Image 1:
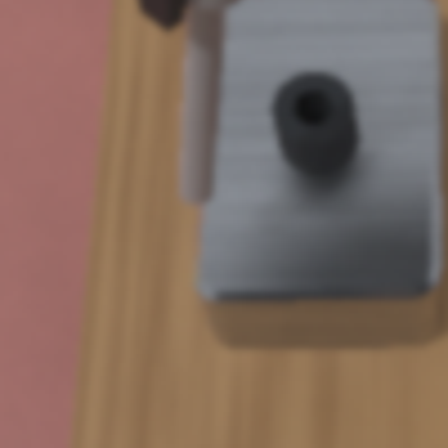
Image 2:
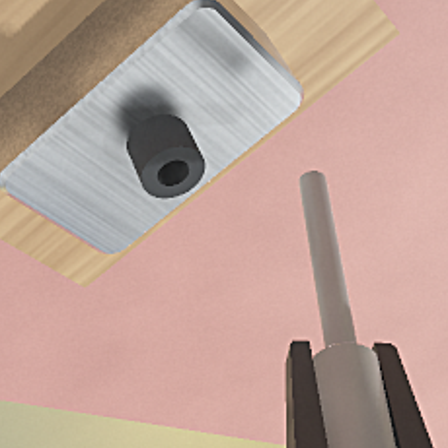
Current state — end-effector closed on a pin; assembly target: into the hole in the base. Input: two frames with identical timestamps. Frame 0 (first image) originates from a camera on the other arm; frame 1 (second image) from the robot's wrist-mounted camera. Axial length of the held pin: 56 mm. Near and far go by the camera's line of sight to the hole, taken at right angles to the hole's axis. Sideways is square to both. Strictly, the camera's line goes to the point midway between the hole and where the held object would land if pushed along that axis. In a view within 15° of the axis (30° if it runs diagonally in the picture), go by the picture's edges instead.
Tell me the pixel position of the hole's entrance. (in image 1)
(313, 107)
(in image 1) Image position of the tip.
(196, 191)
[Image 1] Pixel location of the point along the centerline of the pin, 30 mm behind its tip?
(206, 17)
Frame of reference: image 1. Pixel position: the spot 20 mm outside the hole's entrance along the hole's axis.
(298, 26)
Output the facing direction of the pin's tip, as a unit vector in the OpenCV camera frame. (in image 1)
[-0.13, 0.65, 0.75]
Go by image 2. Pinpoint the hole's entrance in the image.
(173, 173)
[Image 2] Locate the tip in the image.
(312, 180)
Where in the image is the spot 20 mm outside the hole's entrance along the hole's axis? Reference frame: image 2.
(213, 259)
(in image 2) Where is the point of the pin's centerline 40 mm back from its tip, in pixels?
(348, 390)
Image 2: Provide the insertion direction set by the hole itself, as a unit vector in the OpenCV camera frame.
[-0.25, -0.68, 0.69]
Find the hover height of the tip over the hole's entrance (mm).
8.1 mm
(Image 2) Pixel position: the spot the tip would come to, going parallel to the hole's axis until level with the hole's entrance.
(292, 149)
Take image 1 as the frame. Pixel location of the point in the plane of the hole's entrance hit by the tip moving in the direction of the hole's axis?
(205, 220)
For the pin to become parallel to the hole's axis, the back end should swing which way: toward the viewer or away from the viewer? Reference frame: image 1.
Toward
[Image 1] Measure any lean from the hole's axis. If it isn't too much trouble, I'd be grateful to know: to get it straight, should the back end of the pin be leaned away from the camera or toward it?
Toward
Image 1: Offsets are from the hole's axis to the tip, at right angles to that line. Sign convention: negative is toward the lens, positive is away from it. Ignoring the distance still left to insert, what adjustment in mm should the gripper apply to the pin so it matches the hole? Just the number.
12.1
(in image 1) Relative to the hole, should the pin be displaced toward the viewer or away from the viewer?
Away from the viewer
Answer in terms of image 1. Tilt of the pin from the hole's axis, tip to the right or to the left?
Left
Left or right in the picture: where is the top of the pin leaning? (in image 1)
Right
